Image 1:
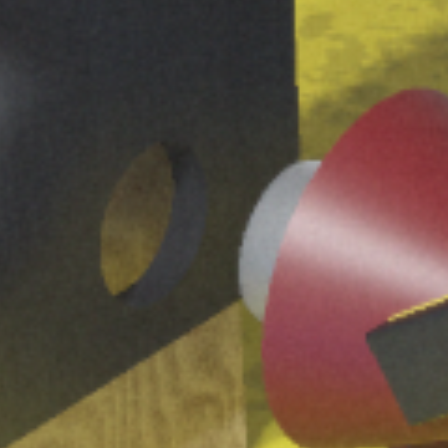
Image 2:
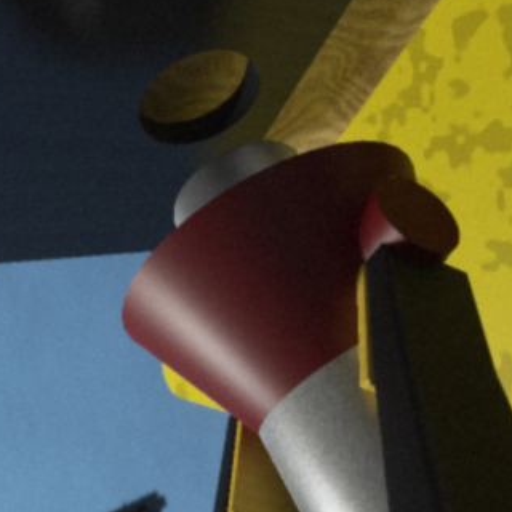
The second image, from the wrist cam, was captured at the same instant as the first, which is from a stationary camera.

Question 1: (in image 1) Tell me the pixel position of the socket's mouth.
(154, 224)
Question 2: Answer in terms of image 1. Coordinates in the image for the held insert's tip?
(288, 239)
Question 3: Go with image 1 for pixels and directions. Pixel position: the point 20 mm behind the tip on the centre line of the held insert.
(408, 283)
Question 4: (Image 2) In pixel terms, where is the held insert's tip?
(237, 187)
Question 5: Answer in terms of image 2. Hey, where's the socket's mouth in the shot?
(201, 99)
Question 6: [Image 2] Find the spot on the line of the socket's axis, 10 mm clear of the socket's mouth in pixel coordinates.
(221, 138)
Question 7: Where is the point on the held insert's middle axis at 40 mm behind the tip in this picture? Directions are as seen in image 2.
(361, 391)
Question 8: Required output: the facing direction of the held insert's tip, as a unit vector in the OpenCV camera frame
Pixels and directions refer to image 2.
[-0.51, -0.75, 0.42]
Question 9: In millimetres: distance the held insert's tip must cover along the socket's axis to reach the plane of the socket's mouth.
22.5 mm
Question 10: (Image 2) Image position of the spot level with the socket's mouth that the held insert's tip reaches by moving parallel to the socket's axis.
(188, 94)
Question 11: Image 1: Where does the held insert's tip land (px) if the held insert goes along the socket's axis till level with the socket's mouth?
(158, 200)
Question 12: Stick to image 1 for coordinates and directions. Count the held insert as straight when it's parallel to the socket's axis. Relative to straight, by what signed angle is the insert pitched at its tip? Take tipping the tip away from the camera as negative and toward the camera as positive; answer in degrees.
+2.5°
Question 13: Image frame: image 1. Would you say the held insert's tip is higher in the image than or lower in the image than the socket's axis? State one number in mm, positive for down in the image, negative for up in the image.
-3.3
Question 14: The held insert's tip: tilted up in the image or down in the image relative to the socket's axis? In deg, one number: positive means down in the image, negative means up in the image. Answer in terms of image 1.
-2.6
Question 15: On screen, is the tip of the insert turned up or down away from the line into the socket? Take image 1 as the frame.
up
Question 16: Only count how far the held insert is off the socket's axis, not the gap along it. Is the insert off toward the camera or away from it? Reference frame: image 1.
toward
